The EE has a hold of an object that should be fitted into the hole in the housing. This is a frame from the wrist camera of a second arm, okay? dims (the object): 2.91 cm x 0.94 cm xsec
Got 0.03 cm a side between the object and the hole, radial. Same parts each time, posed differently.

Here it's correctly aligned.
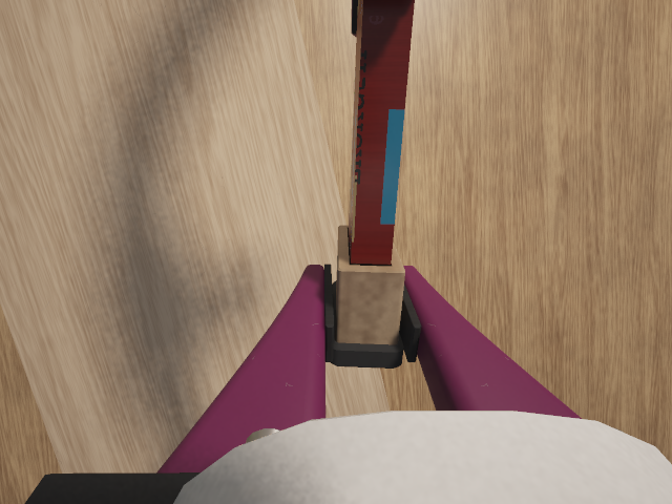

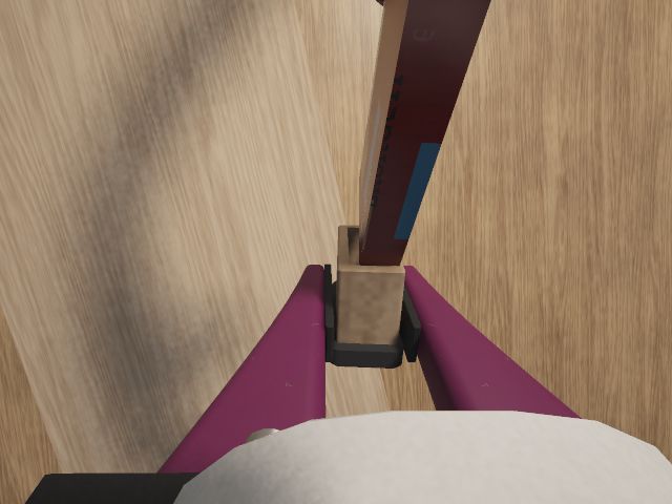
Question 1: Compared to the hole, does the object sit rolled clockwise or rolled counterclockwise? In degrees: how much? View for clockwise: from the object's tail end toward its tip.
0 degrees
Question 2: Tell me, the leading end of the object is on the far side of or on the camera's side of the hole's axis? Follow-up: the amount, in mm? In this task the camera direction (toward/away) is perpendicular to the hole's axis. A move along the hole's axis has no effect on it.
camera's side, 2.3 mm
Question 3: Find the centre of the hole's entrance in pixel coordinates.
x=366, y=244

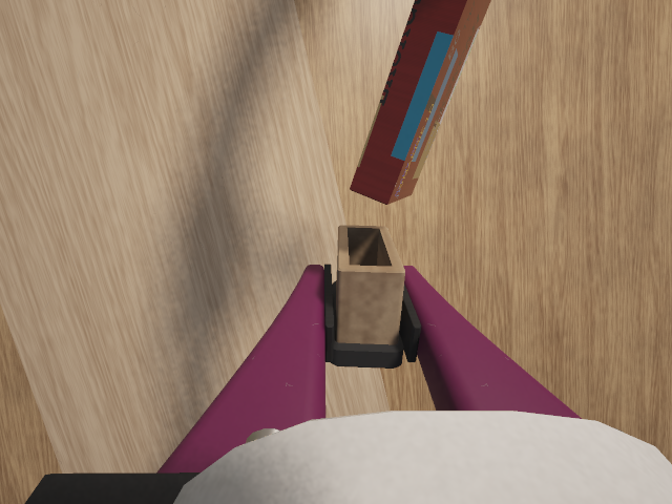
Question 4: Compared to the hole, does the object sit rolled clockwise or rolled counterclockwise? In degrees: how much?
clockwise, 22 degrees
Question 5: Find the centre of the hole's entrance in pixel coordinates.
x=366, y=244

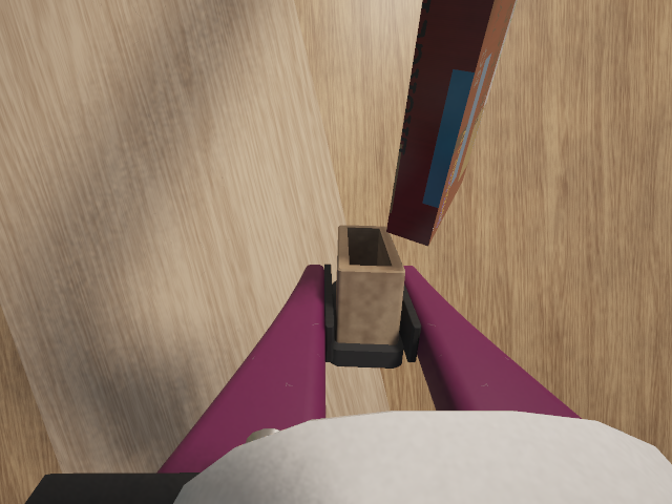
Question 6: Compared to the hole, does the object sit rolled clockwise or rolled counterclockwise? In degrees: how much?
clockwise, 27 degrees
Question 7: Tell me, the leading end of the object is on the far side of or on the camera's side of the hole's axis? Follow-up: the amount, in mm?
camera's side, 5.2 mm
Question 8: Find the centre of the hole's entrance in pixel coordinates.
x=366, y=244

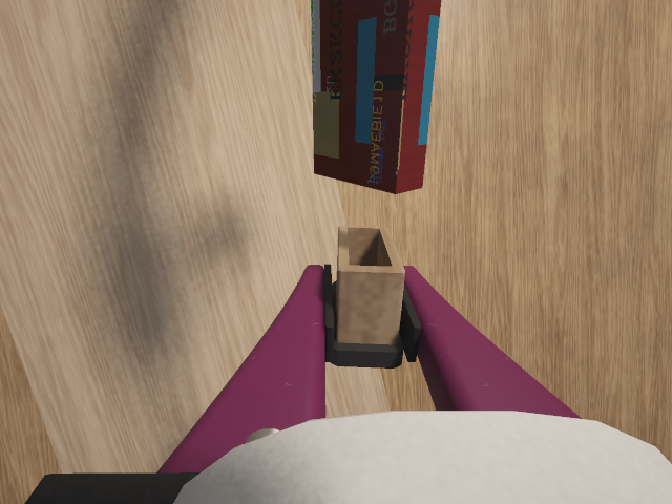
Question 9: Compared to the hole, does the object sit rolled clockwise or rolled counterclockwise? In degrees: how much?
counterclockwise, 41 degrees
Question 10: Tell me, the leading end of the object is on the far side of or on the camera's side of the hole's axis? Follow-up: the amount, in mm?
camera's side, 1.1 mm
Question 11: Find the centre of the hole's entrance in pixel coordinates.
x=366, y=244

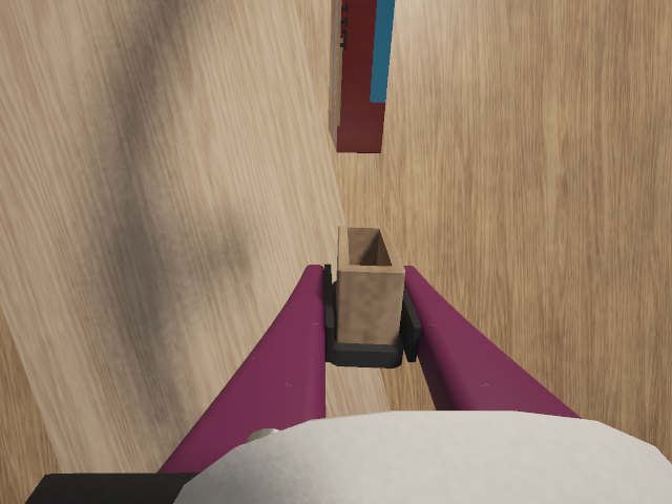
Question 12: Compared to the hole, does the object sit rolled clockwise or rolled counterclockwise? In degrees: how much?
counterclockwise, 6 degrees
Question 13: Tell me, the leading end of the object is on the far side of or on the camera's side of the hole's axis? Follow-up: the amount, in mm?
camera's side, 1.1 mm
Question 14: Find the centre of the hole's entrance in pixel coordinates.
x=366, y=244
